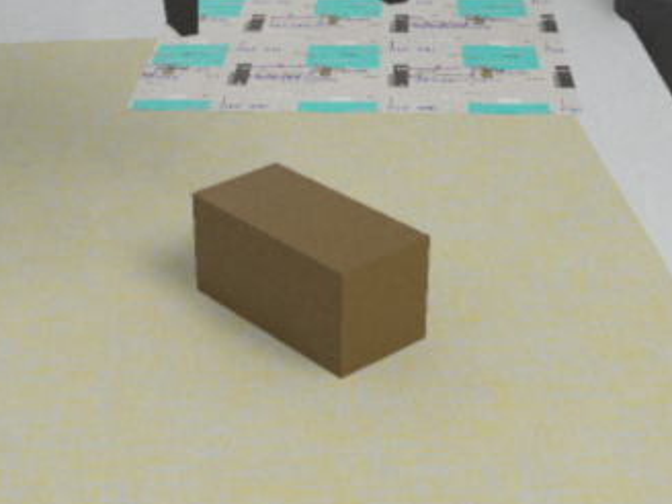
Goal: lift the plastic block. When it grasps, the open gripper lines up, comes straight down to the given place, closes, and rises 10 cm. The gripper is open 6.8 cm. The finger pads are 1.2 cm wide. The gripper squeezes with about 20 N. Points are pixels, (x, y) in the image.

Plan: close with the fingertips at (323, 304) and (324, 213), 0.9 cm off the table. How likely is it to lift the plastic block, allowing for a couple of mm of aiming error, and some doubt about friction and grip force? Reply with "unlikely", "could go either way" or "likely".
unlikely
